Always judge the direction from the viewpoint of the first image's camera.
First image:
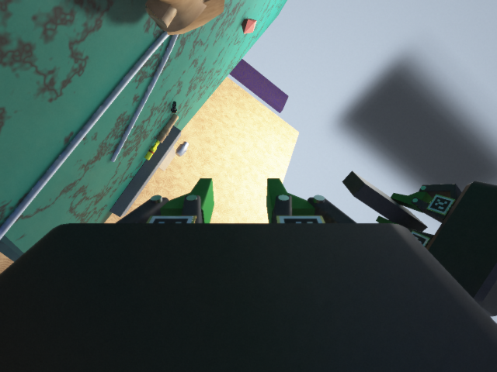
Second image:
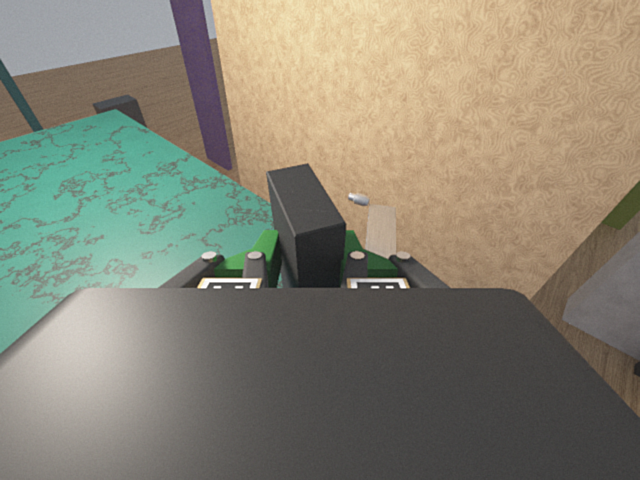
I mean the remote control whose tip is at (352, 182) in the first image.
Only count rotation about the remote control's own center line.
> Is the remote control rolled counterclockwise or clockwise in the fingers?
Clockwise
